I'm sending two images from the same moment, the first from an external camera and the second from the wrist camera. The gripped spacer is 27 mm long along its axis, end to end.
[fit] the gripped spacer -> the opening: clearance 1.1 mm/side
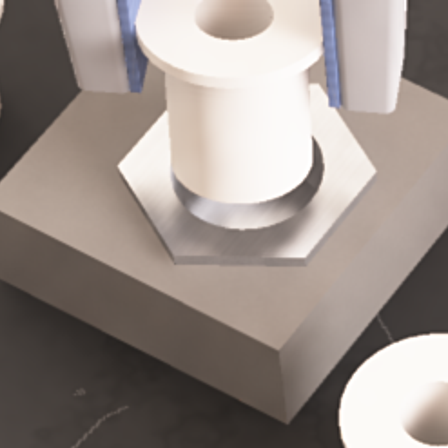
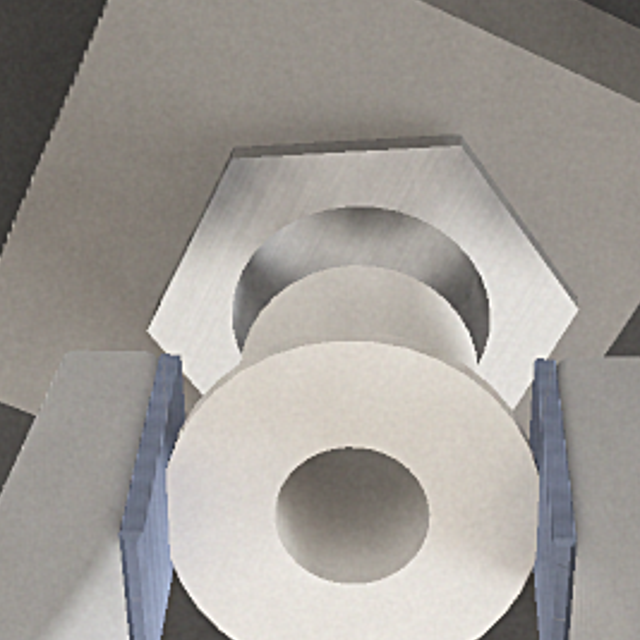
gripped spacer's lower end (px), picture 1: [241, 157]
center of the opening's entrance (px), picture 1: [247, 168]
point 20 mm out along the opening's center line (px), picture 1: [236, 81]
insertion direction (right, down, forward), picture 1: [-0.02, 0.54, 0.84]
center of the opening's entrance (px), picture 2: [360, 320]
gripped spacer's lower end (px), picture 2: [358, 377]
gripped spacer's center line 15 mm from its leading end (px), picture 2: [355, 450]
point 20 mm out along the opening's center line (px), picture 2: [353, 450]
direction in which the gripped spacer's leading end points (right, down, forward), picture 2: [0.02, -0.40, 0.92]
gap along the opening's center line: 6 mm
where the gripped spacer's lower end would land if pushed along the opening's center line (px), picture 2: [360, 343]
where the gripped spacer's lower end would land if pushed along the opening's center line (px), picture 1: [244, 181]

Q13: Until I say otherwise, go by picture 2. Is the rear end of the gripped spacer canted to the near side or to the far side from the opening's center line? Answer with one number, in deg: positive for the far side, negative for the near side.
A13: -11

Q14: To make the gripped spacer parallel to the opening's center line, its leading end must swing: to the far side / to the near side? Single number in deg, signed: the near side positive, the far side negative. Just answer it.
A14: 11

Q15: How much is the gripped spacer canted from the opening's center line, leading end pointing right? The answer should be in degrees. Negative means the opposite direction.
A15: 0

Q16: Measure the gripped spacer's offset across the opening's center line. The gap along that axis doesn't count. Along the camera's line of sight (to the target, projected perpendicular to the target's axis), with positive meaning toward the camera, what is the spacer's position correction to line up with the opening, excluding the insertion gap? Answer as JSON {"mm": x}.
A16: {"mm": 2}
